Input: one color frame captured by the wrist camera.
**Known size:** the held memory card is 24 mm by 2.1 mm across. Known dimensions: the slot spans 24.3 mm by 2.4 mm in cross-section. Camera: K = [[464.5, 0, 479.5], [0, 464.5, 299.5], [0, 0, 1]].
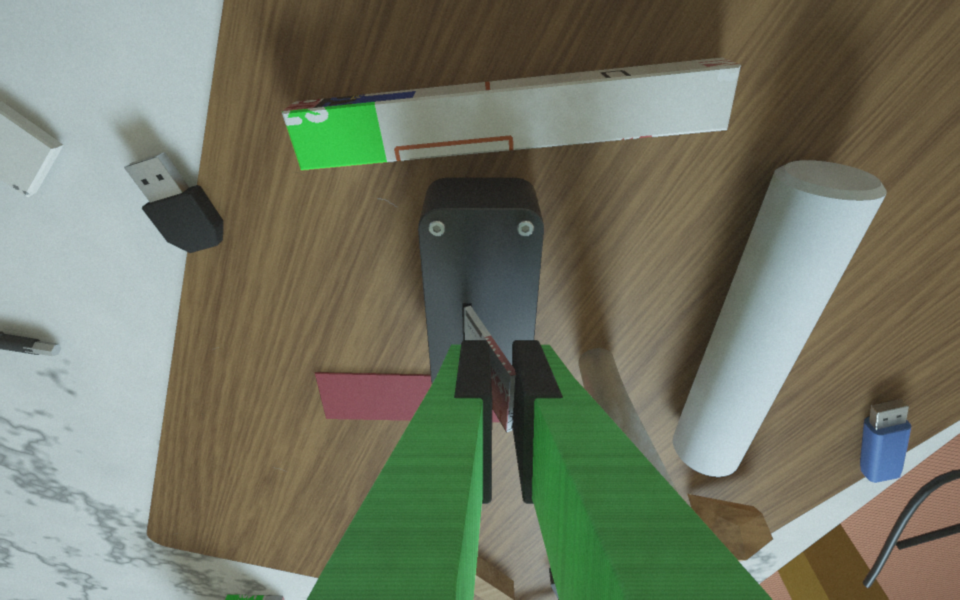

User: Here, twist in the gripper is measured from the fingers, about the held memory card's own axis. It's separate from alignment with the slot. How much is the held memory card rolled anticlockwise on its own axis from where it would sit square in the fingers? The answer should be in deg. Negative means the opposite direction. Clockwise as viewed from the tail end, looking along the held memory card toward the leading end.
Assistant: -1
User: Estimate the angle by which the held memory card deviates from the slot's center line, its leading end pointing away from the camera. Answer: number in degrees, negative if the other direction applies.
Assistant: -1
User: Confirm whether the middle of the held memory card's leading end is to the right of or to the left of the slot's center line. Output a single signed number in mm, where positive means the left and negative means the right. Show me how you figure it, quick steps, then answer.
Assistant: Leading end at [467, 335], slot at [467, 333]
Gap along the axis ≈ 0.8 mm
Pushed straight in, it lands at [467, 333]
Its miss has a component of 0.0 px to the left
Scale that way ≈ 3.02 px/mm
Offset = 0.0 / 3.02 = 0.0 mm
Answer: 0.0
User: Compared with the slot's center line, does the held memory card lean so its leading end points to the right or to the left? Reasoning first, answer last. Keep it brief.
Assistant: Leading end at [467, 335]
30 mm back along its center line: [508, 399]
If it were straight, that would be at [465, 404]
The difference has a component of 43.5 px to the right
At about 3.56 px/mm, that's 43.5 / 3.56 = 12.2 mm
Its tail end leans asin(12.2 / 30) = 24° that way, so its leading end points to the left
Answer: left
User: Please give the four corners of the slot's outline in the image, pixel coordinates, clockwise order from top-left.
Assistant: [463, 304], [470, 304], [471, 360], [464, 360]
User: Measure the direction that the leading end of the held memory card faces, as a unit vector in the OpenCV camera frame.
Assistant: [-0.41, -0.55, 0.73]
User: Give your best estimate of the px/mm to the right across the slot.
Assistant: 3.0
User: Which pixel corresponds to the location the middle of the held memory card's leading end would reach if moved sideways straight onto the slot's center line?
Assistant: [467, 335]
